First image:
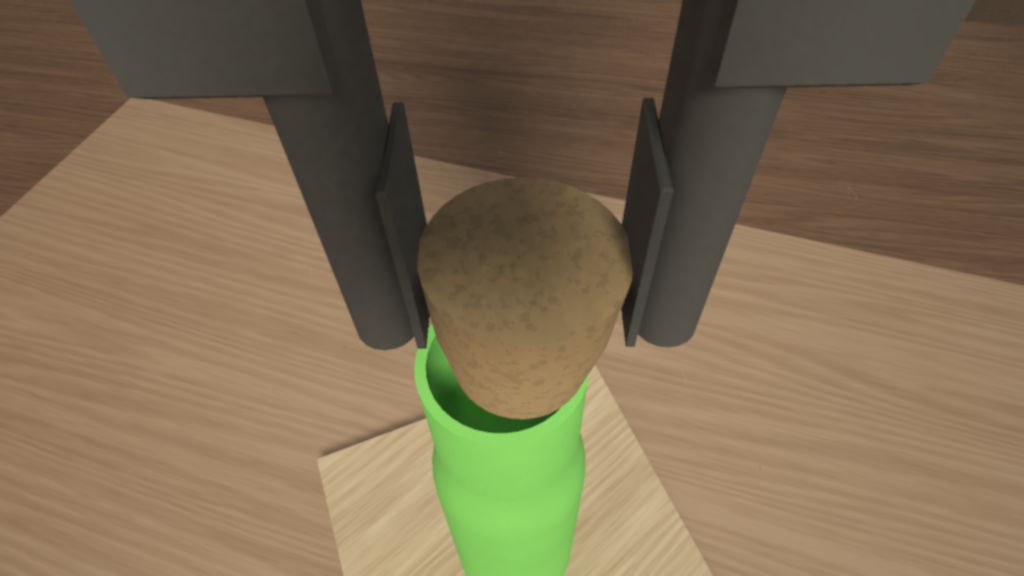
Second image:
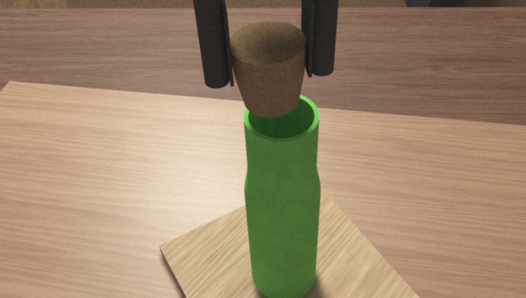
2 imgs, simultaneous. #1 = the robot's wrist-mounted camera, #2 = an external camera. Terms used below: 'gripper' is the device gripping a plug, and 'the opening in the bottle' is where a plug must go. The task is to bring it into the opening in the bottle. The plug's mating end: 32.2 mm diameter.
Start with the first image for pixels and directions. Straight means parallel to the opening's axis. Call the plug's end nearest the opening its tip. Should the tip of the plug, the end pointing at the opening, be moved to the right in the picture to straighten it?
Yes
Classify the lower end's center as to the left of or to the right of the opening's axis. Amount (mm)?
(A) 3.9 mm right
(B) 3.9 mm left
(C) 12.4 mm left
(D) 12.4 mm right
A
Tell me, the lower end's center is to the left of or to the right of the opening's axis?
Right
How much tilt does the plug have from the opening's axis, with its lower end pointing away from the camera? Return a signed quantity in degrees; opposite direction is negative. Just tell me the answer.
1
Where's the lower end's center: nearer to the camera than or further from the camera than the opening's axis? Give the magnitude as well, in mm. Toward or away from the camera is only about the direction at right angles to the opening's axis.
Nearer, 3.7 mm
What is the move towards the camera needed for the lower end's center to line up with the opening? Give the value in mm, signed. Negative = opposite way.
-3.7
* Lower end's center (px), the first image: (520, 356)
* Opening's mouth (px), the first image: (501, 362)
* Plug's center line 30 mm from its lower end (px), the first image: (525, 262)
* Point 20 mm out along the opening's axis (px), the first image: (498, 307)
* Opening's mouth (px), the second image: (281, 115)
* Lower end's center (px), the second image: (271, 99)
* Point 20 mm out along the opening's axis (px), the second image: (280, 82)
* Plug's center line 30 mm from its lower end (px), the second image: (267, 46)
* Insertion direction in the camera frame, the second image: [0.04, 0.71, 0.70]
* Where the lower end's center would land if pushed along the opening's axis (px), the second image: (272, 111)
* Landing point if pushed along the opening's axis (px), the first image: (520, 376)
